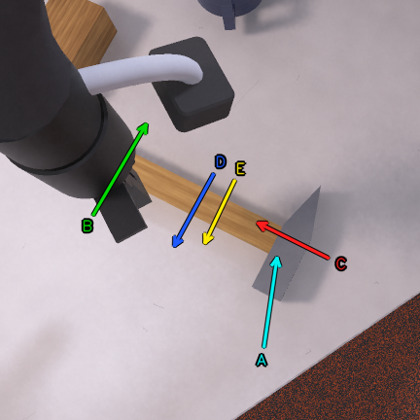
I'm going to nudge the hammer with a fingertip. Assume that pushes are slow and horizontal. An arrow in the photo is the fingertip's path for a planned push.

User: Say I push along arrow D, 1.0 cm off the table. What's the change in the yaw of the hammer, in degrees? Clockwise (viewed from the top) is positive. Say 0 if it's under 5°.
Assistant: -40
